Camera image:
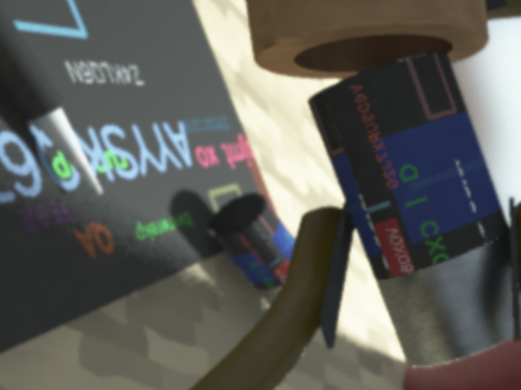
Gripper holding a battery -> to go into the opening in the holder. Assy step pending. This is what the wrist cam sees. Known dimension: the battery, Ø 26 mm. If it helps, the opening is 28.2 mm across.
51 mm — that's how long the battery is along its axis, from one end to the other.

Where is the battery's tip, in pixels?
(377, 77)

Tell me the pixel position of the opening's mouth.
(375, 55)

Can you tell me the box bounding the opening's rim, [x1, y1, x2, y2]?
[294, 34, 453, 72]

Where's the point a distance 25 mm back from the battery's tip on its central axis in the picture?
(426, 210)

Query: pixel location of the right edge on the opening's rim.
(453, 48)

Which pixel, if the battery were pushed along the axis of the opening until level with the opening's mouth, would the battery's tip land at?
(374, 52)

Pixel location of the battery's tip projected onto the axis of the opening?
(378, 79)

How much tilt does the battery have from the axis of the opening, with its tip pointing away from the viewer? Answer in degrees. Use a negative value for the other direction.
-3

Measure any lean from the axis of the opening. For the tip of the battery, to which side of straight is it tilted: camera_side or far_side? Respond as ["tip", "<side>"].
["tip", "camera_side"]

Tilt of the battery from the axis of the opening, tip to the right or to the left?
left

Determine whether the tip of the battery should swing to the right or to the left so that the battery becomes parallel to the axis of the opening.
right
